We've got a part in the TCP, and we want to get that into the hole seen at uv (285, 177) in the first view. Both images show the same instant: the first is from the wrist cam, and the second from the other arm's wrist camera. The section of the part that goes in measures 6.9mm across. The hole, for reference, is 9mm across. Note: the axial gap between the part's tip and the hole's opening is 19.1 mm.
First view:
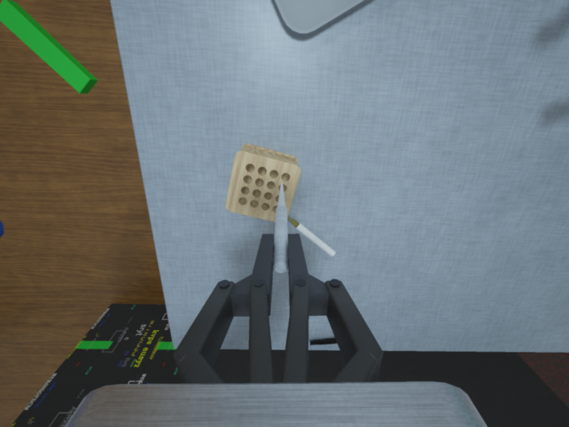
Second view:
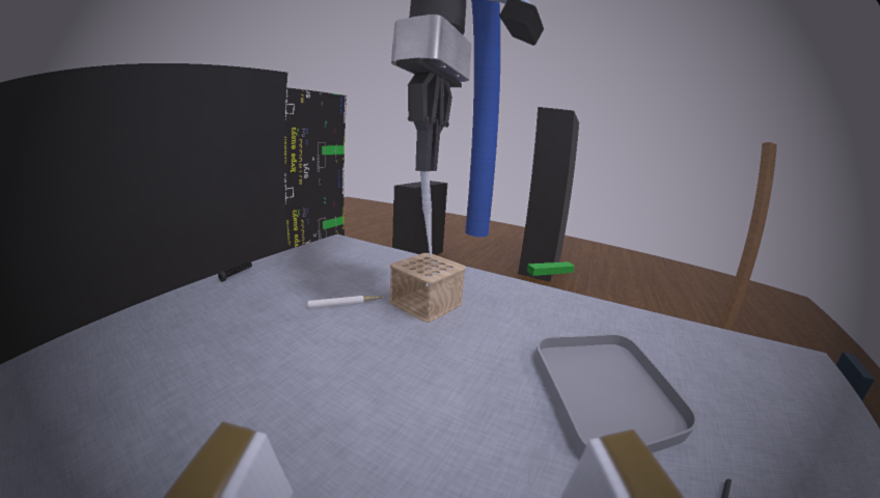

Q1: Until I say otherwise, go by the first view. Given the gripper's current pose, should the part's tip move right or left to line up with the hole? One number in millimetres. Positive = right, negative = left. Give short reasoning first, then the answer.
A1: Tip at (281, 183), hole at (285, 177)
Gap along the axis ≈ 19.1 mm
Pushed straight in, it lands at (281, 177)
Its miss has a component of 4.2 px left
Scale that way ≈ 0.99 px/mm
Offset = 4.2 / 0.99 = 4.2 mm
Answer: 4.2
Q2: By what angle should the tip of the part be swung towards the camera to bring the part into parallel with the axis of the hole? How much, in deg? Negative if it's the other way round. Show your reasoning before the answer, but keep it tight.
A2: If it were straight, the part would be seen about 17° from end-on
It's seen about 26° from end-on
Its rear end leans 26 - 17 = 9° away from the camera, so its tip points towards the camera
Answer: -9
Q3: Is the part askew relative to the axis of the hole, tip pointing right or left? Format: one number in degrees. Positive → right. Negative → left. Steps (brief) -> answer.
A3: Tip at (281, 183)
50 mm back along its center line: (281, 211)
If it were straight, that would be at (282, 202)
The difference has a component of 2.1 px left
At about 1.3 px/mm, that's 2.1 / 1.3 = 1.6 mm
Its rear end leans asin(1.6 / 50) = 2° that way, so its tip points right
Answer: 2
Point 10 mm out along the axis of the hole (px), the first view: (285, 180)
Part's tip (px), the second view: (430, 257)
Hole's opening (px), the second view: (428, 275)
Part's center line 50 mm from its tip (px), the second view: (427, 210)
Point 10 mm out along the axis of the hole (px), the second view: (428, 266)
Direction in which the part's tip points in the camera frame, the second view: [0.07, 0.97, 0.25]
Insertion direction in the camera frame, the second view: [-0.06, 0.94, 0.33]
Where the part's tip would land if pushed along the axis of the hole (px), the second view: (429, 273)
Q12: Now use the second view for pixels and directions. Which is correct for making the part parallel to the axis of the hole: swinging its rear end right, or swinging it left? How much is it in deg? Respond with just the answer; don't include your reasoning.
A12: Right, 8°
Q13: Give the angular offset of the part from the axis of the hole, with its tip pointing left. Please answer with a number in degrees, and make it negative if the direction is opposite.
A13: -8
